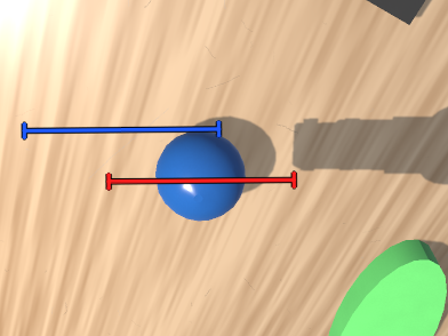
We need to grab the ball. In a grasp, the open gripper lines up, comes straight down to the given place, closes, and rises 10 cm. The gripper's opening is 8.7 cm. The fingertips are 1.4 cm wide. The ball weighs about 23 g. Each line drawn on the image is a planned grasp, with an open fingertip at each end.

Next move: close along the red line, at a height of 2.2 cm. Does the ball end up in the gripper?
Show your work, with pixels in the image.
Open fingertips: (108, 181) and (294, 179)
Way in: clear.
The fingers overlap it by 2.0 cm from their tips.
Width at the pads: 4.1 cm
Once gripped, the pads press on it about 10° from head-on.
Weight: about 23 g
Center of mass: (200, 176), 0.2 cm horizontally from the middle of where it's gripped
The pads can hold that.
Answer: Yes
